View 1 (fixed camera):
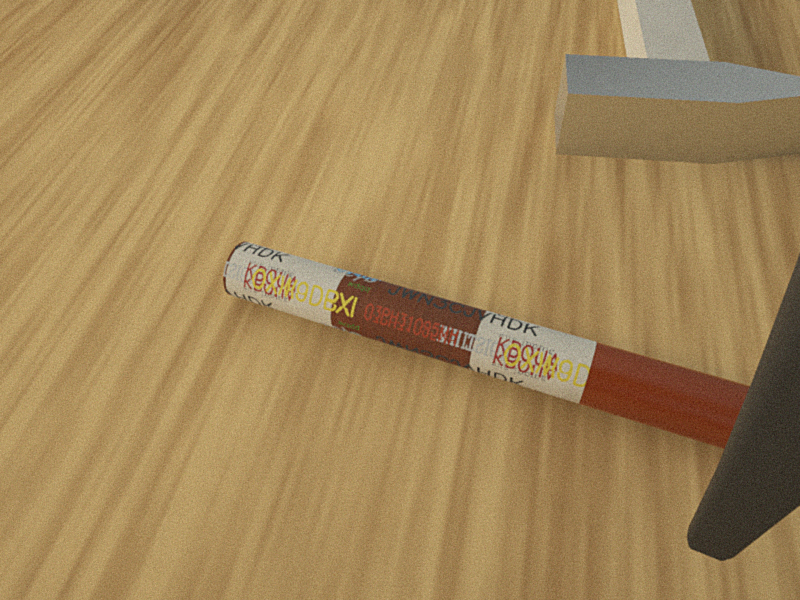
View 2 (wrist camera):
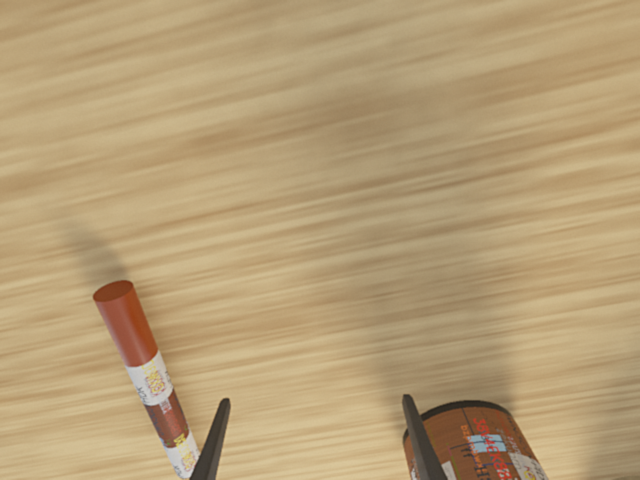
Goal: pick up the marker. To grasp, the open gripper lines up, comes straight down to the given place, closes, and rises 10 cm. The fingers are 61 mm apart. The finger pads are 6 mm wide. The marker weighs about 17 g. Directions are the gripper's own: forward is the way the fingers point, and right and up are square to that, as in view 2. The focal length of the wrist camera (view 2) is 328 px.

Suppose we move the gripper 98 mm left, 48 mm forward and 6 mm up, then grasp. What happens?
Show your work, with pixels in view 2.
Open fingertips: [41, 304] and [172, 302]
Their height above the table: 4 mm
Way in: clear.
The fingers overlap it by 12 mm from their tips.
Width at the pads: 16 mm
Once gripped, the pads press on it about 5° from head-on.
Weight: about 17 g
Center of mass: [157, 393], 59 mm horizontally from the middle of where it's gripped
The pads can hold that.
Answer: It's held firmly, and lifts cleanly.
